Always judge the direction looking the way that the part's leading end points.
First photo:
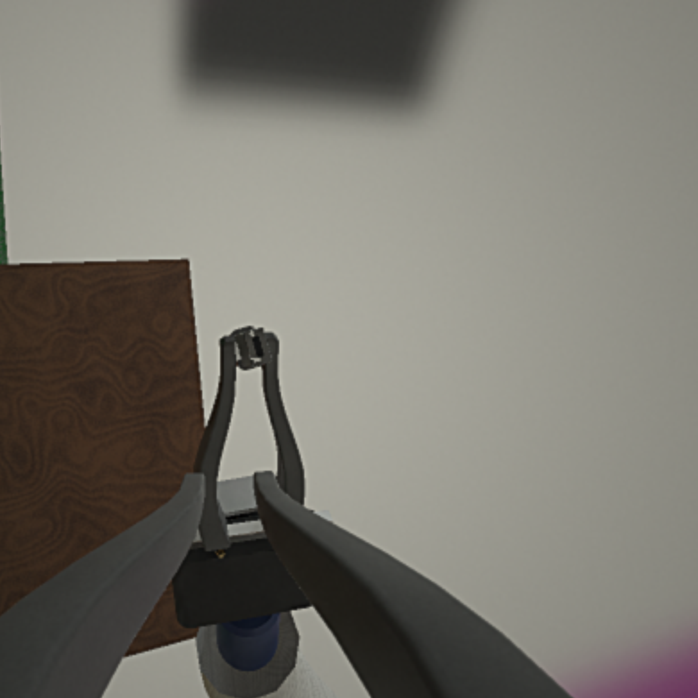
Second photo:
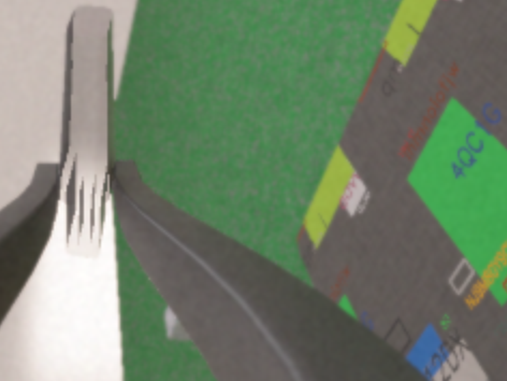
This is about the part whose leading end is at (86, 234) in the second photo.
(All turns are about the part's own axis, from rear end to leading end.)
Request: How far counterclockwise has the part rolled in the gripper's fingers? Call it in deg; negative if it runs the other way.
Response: -11
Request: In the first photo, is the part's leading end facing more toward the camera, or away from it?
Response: toward
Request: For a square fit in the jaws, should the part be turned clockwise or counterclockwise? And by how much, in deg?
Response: counterclockwise, 11 degrees
